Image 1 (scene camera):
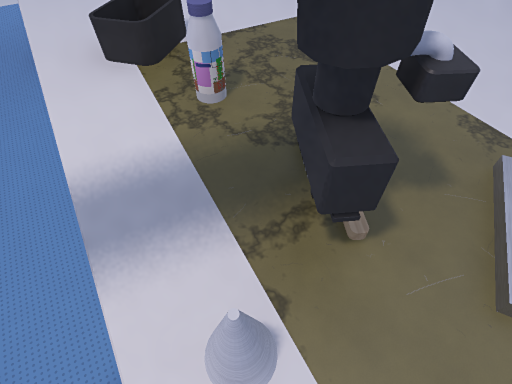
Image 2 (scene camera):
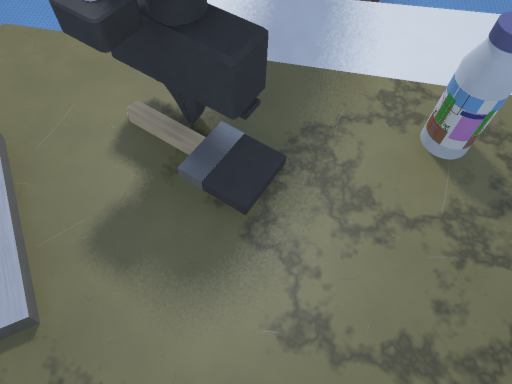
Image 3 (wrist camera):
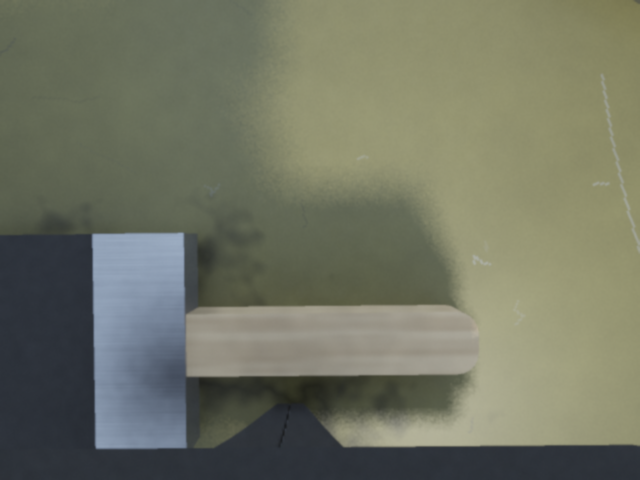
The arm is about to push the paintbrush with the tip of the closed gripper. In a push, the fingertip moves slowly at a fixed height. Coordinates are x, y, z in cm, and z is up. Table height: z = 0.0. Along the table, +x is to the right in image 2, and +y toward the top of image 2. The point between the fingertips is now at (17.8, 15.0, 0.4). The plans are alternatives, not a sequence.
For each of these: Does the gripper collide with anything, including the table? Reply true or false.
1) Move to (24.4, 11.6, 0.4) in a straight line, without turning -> true
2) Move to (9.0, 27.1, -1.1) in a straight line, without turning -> true
